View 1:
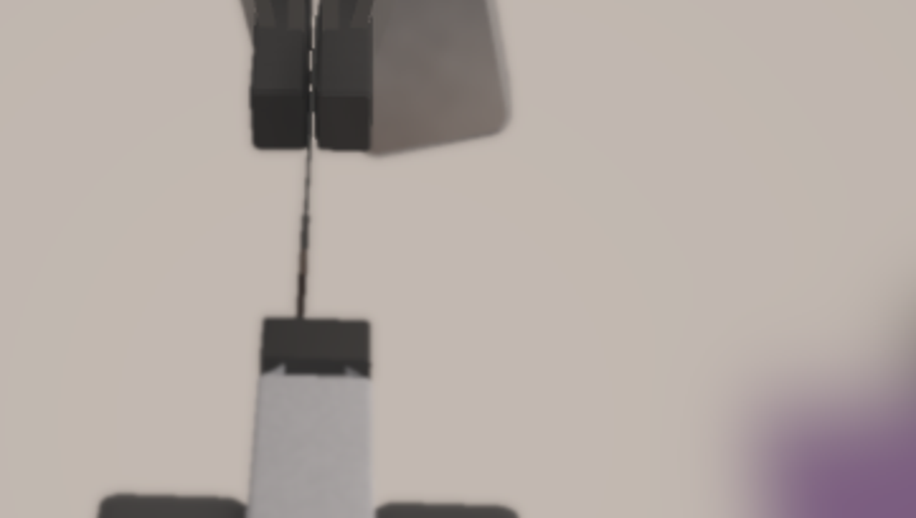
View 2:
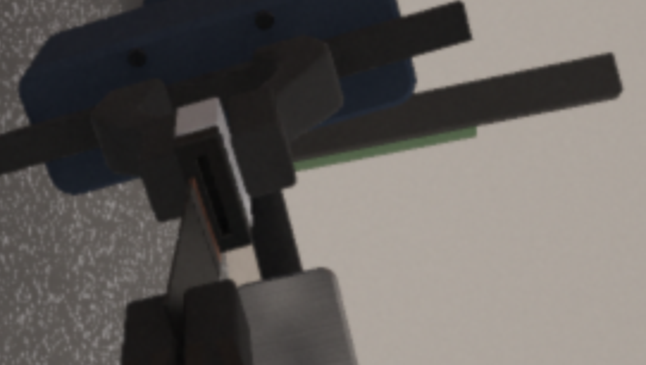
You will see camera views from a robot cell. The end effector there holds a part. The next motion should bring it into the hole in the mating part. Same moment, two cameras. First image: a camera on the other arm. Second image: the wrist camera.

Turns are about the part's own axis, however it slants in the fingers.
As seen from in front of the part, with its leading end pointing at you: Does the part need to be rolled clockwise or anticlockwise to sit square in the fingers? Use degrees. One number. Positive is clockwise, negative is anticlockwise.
-4
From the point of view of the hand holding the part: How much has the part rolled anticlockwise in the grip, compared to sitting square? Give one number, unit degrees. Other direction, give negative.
4
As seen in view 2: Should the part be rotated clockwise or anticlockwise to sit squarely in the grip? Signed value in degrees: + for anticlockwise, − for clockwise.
-4
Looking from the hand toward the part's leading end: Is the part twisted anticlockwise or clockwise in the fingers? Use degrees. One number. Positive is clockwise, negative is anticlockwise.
-4
